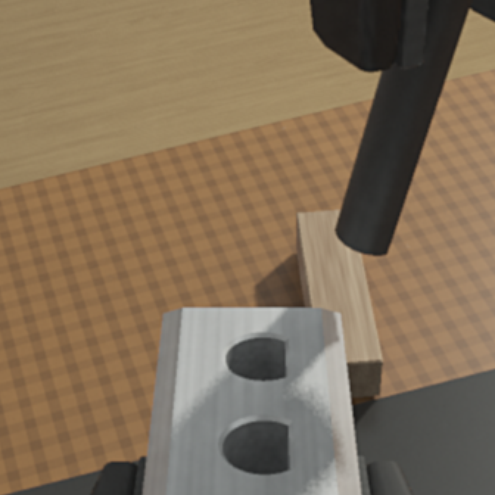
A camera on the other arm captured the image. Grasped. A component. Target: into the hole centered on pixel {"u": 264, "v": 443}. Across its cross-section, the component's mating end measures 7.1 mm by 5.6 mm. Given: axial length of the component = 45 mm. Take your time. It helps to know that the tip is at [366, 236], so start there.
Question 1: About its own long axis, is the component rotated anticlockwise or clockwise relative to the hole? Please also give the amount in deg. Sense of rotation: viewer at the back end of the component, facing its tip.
1° anticlockwise
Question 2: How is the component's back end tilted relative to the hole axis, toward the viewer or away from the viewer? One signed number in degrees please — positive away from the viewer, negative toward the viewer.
-4
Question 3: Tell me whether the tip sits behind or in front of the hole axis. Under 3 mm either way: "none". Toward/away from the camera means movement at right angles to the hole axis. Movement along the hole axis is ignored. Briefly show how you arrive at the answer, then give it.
Tip at [366, 236], hole at [264, 443]
Gap along the axis ≈ 5.6 mm
Pushed straight in, it lands at [363, 280]
Its miss has a component of 166.3 px away from the viewer
Scale that way ≈ 5.78 px/mm
Offset = 166.3 / 5.78 = 28.8 mm
Answer: behind
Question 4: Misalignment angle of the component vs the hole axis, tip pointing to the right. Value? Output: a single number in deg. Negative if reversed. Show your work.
Tip at [366, 236]
20 mm back along its center line: [418, 73]
If it were straight, that would be at [377, 62]
The difference has a component of 40.9 px to the right
At about 10.13 px/mm, that's 40.9 / 10.13 = 4.0 mm
Its back end leans asin(4.0 / 20) = 12° that way, so its tip points to the left
Answer: -12
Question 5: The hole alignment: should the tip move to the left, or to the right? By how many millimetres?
9.4 mm left
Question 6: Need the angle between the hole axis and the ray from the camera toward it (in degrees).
50
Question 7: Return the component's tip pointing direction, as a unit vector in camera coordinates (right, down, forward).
[-0.20, 0.78, 0.60]
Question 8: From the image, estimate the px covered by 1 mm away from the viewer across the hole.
7.2
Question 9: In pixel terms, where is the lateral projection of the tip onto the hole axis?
[264, 395]
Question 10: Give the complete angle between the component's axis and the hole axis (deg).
12
